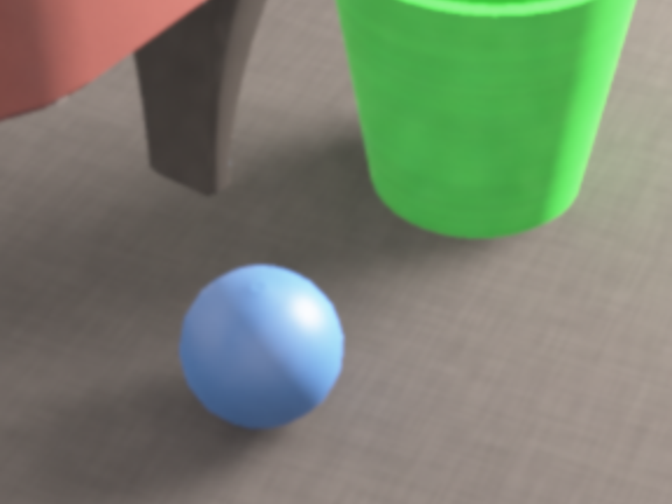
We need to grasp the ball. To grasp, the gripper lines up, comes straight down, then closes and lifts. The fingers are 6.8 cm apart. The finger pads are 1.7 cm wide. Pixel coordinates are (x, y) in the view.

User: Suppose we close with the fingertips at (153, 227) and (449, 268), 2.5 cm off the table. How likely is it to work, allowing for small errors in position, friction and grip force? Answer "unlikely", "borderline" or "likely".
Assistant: unlikely
